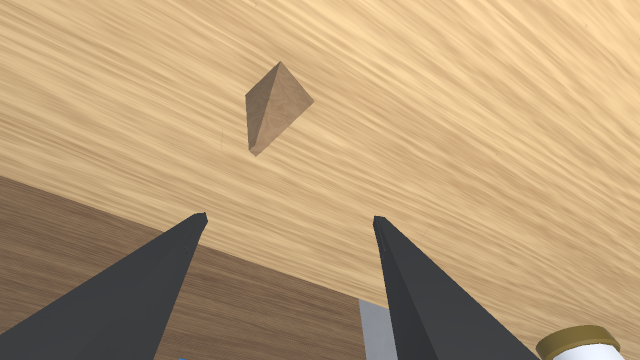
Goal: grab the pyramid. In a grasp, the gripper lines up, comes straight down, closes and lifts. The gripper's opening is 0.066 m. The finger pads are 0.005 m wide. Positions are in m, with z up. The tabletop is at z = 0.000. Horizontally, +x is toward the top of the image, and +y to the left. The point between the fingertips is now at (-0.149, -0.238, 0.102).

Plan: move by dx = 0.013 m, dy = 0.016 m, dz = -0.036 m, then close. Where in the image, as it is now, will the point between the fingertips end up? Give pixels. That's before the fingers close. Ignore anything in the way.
(262, 148)

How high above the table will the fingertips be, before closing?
0.066 m

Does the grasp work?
No
